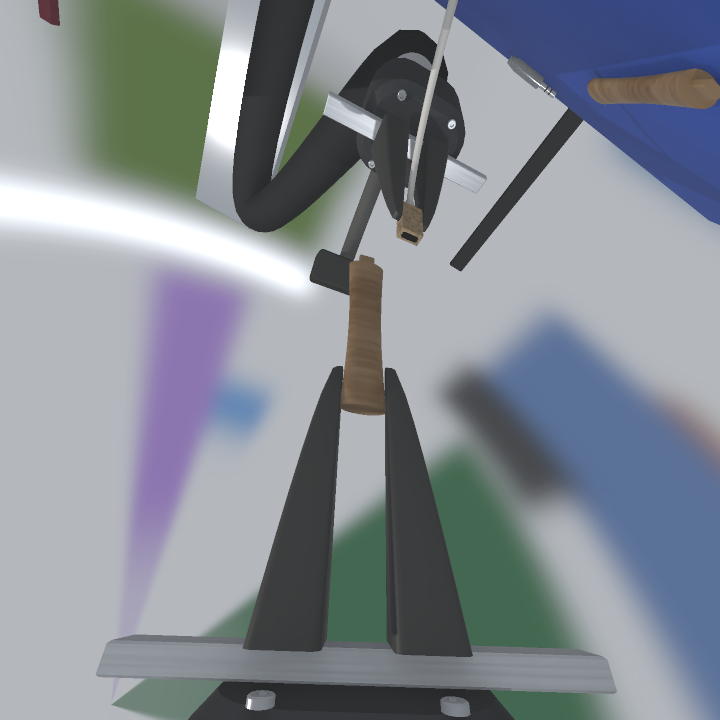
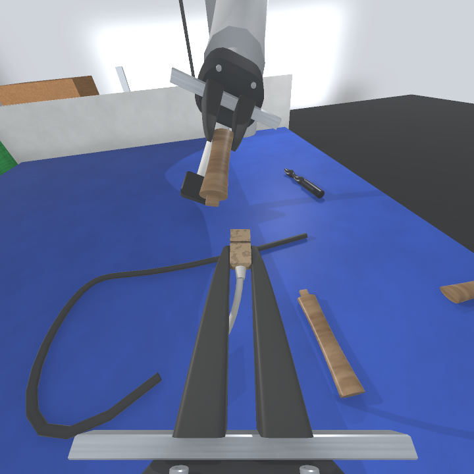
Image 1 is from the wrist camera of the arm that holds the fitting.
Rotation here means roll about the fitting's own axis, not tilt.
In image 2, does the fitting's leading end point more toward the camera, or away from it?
Toward

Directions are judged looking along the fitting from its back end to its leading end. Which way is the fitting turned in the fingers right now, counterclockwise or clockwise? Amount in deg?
Clockwise, 16°

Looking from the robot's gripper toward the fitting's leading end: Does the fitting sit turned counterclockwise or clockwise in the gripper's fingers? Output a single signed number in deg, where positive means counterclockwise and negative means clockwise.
-16

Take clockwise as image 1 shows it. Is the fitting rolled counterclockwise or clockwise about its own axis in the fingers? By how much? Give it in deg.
Clockwise, 16°

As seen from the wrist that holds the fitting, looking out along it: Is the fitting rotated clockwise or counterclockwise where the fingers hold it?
Clockwise
